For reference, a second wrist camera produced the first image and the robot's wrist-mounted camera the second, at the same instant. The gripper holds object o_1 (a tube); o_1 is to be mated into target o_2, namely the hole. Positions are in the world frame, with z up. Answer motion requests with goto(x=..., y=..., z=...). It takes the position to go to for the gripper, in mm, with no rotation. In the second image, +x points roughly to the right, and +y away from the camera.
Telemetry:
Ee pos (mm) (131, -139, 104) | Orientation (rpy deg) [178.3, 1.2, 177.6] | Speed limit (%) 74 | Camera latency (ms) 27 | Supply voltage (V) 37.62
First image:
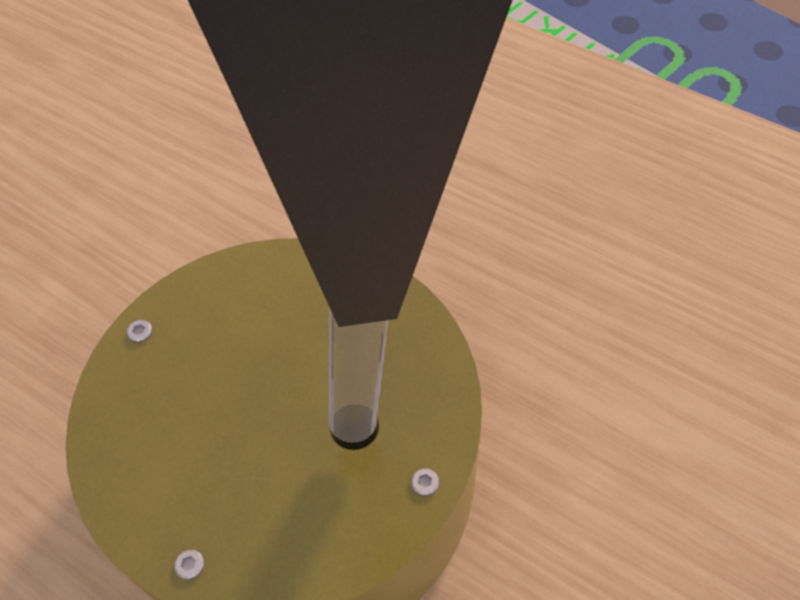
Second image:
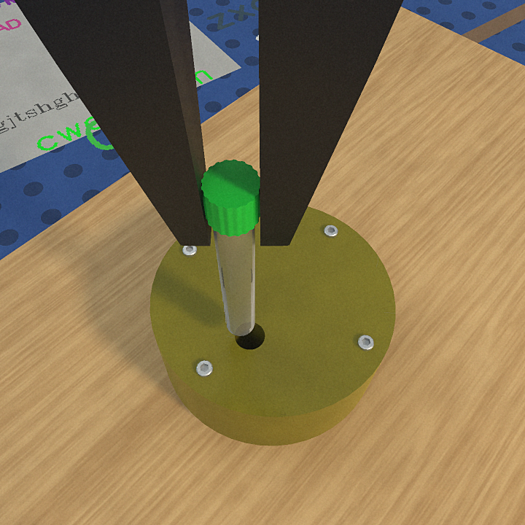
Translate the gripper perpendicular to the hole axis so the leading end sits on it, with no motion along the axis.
goto(x=134, y=-139, z=104)
